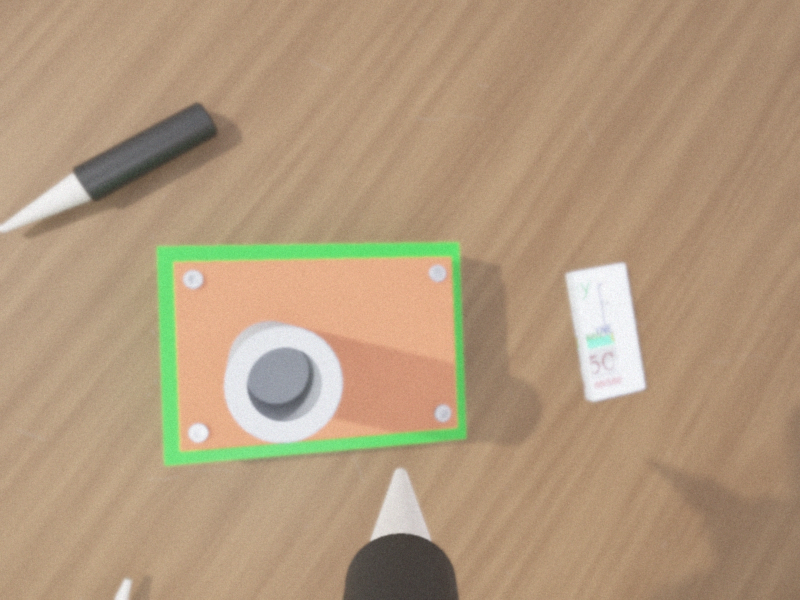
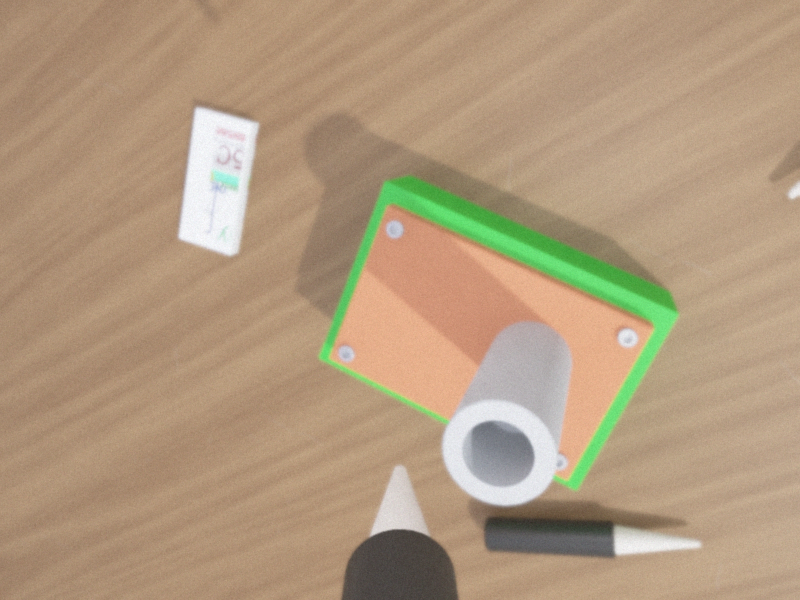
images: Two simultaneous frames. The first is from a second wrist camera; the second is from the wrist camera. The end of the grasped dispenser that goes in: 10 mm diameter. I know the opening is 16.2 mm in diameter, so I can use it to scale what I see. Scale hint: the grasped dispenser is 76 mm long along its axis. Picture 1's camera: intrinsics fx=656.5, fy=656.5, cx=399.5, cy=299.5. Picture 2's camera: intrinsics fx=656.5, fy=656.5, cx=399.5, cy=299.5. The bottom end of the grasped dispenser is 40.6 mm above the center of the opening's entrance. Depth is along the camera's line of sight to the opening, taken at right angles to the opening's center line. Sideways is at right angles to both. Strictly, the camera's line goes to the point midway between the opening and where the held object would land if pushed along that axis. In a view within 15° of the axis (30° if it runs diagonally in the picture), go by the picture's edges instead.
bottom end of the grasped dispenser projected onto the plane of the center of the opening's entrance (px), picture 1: [356, 429]
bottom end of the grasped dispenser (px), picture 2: [399, 471]
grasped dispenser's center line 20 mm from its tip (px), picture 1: [400, 540]
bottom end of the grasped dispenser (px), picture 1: [400, 474]
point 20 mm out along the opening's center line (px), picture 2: [481, 501]
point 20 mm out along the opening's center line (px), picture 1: [292, 396]
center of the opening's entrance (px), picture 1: [284, 384]
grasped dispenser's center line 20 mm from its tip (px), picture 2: [399, 536]
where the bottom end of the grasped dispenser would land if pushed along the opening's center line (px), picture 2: [454, 381]
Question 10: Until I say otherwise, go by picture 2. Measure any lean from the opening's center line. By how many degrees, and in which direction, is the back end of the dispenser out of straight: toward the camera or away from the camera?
10°, toward the camera
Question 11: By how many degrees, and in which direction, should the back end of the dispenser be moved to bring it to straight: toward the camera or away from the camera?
10°, away from the camera
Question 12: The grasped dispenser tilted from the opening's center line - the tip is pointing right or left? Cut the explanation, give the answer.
left
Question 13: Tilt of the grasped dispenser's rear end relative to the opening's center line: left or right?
right
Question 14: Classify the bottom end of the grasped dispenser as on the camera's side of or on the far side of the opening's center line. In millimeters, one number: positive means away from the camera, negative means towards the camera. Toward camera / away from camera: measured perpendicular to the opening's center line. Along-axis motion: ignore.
-11
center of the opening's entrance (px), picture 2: [497, 454]
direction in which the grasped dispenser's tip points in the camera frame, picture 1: [0.00, -0.18, 0.98]
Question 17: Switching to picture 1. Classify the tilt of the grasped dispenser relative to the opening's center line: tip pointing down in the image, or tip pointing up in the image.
up
